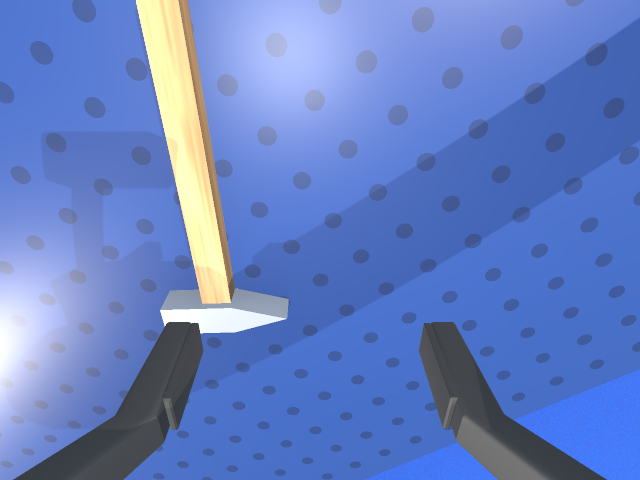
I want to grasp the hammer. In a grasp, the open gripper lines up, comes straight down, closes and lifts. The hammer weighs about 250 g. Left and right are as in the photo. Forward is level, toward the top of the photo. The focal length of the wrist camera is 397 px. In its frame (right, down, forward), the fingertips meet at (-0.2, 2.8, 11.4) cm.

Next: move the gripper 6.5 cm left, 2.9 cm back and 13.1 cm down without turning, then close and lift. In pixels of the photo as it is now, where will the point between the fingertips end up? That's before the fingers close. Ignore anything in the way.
(206, 219)

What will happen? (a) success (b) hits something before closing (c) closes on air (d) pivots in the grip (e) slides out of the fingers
a

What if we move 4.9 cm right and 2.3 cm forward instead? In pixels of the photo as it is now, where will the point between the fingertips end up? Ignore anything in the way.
(499, 268)

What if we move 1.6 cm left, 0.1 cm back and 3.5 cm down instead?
(267, 269)

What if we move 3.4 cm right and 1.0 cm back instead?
(424, 360)

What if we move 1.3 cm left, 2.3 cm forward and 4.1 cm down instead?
(273, 203)

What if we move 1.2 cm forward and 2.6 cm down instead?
(311, 253)

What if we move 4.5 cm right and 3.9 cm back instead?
(445, 420)

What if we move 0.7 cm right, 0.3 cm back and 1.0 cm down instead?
(335, 320)
